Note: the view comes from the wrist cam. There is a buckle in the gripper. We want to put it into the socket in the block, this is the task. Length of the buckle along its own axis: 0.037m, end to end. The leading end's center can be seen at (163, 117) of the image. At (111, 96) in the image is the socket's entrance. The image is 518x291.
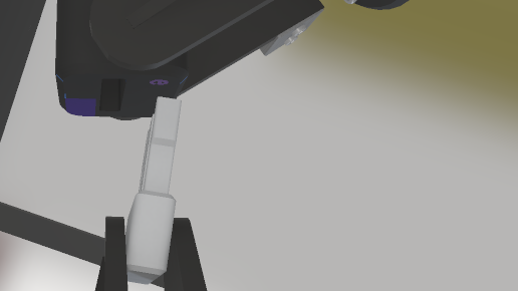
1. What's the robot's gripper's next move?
Tilt the buckle's back end 8 degrees to the right and 4 degrees away from the viewer, pivoting on its leading end. Move the buckle 12.4 mm to the left and 17.5 mm away from the viewer. Then guide it straight in.

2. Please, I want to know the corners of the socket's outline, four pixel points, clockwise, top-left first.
(102, 78), (126, 78), (120, 111), (99, 111)

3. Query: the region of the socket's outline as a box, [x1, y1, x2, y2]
[99, 78, 126, 111]

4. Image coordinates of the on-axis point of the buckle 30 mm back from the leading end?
(143, 247)

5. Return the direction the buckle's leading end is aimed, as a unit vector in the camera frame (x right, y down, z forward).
[0.17, -0.96, 0.23]

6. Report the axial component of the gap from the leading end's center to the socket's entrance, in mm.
10.0 mm

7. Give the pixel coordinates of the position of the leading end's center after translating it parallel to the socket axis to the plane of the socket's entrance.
(163, 75)
